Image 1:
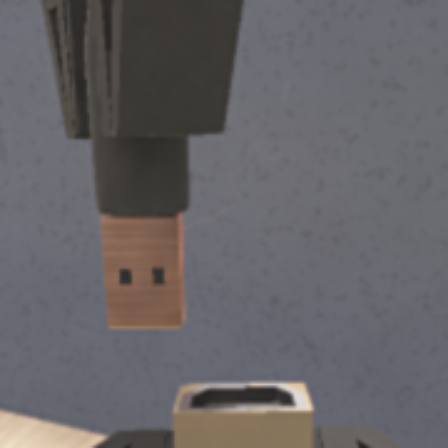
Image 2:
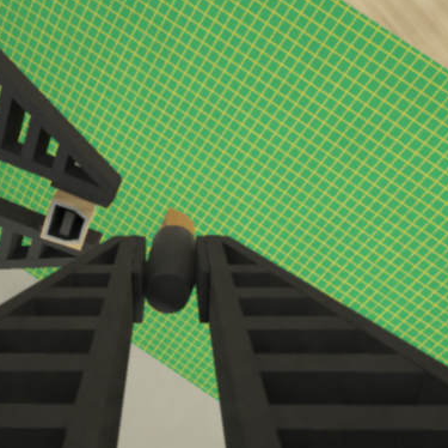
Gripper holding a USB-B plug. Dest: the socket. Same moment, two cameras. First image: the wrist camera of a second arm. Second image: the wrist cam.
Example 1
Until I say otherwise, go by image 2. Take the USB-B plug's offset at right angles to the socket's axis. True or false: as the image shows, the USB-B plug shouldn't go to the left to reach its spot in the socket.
False
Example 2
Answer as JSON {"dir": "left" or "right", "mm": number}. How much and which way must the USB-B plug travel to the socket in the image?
{"dir": "left", "mm": 26.8}
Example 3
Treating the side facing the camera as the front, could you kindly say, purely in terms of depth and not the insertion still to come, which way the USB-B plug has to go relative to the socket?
Toward the back
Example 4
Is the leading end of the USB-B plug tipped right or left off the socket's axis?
Right
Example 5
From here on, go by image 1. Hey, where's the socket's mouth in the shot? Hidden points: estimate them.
x=242, y=397
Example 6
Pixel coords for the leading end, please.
x=149, y=321
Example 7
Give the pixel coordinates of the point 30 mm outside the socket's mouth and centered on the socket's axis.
x=235, y=12
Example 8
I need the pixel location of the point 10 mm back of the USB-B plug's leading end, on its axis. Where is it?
x=144, y=230
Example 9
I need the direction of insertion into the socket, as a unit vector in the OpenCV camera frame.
[0.02, 0.96, 0.28]
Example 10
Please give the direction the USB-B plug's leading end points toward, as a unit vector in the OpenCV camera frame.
[0.02, 0.93, 0.37]
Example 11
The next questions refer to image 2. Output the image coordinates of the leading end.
x=176, y=226
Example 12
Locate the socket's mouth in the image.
x=66, y=224
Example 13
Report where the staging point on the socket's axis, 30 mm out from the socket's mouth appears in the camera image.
x=37, y=283
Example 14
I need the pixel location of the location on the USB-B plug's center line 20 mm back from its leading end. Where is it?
x=172, y=260
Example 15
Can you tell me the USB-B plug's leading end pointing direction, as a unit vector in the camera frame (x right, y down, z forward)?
[0.07, -0.38, 0.92]
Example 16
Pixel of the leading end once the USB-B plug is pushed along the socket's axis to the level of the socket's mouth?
x=175, y=222
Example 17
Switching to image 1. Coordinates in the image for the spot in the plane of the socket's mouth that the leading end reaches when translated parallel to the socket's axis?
x=150, y=347
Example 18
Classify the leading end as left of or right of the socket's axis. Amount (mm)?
8.7 mm left
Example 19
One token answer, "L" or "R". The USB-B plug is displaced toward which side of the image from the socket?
L
